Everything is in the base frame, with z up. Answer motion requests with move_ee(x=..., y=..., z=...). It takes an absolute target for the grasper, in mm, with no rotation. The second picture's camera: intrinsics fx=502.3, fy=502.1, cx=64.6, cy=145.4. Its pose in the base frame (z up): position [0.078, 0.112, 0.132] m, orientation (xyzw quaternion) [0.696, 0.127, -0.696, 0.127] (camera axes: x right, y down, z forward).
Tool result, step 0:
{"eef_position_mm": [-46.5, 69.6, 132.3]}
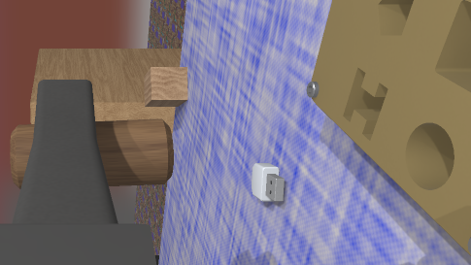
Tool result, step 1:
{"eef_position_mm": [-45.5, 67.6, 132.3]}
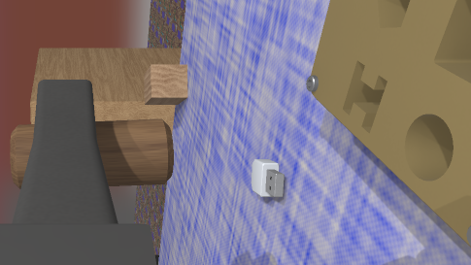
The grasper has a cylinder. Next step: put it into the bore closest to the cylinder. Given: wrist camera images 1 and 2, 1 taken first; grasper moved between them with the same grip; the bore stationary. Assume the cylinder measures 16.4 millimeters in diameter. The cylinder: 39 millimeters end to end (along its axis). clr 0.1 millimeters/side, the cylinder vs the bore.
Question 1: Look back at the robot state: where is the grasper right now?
[-45.5, 67.6, 132.3]
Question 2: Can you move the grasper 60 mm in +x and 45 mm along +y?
move_ee(x=14.5, y=112.6, z=132.3)
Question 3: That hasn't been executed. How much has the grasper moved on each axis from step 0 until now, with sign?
[1.0, -2.0, 0.0]
